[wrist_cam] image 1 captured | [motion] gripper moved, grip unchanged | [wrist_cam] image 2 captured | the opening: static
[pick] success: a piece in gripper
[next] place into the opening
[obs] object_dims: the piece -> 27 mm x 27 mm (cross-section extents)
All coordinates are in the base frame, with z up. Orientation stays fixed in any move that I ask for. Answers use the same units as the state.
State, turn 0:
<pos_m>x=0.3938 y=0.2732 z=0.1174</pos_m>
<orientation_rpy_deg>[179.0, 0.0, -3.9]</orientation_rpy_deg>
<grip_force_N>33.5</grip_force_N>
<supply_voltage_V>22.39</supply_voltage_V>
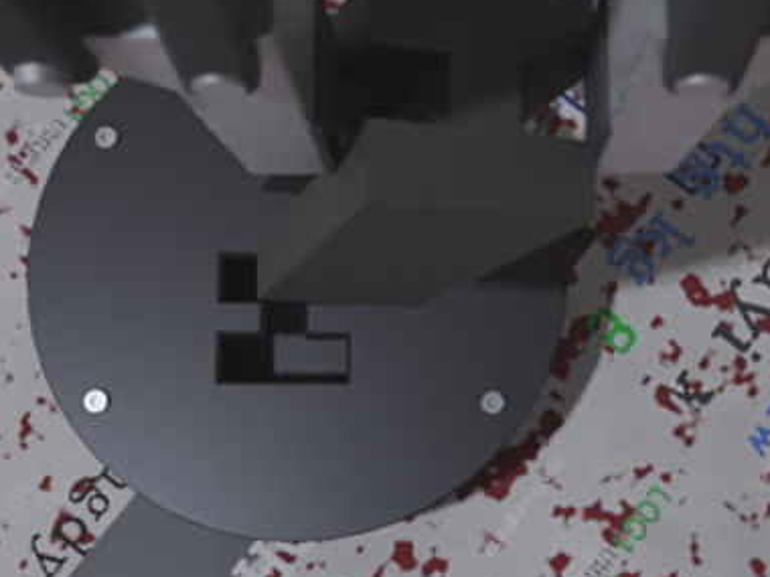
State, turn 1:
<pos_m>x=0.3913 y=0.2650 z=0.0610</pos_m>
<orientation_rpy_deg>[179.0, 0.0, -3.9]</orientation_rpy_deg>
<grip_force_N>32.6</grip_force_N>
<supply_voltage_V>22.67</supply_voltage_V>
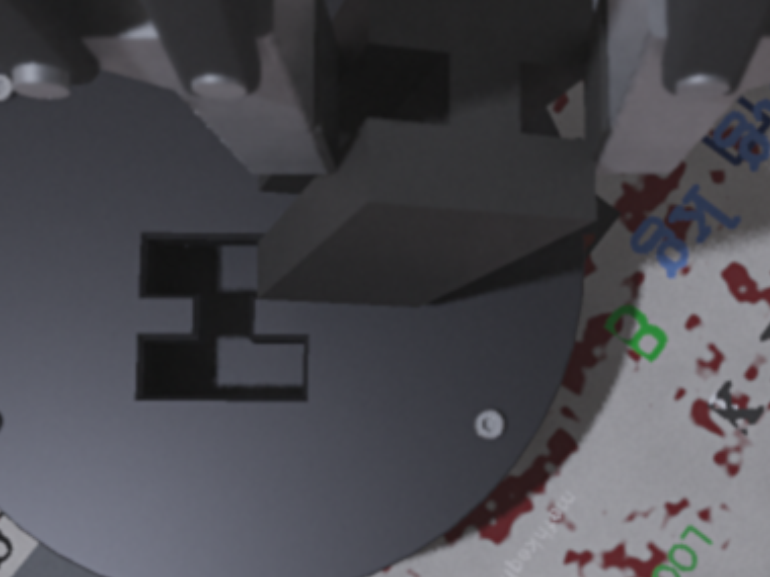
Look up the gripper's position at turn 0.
x=0.3938 y=0.2732 z=0.1174

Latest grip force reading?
32.6 N
